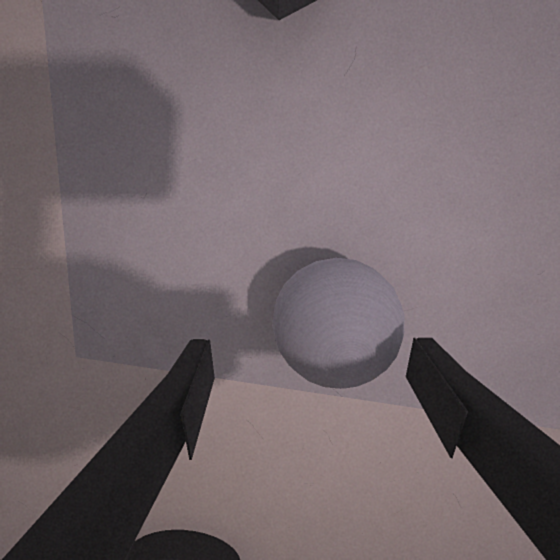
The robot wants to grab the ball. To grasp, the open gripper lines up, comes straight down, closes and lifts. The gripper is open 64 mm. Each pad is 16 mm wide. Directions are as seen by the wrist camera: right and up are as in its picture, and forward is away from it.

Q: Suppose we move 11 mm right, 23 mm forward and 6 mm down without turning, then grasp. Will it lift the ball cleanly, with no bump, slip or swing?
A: Yes

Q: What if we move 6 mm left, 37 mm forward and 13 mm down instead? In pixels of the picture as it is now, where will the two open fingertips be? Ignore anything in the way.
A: [216, 367] and [359, 366]
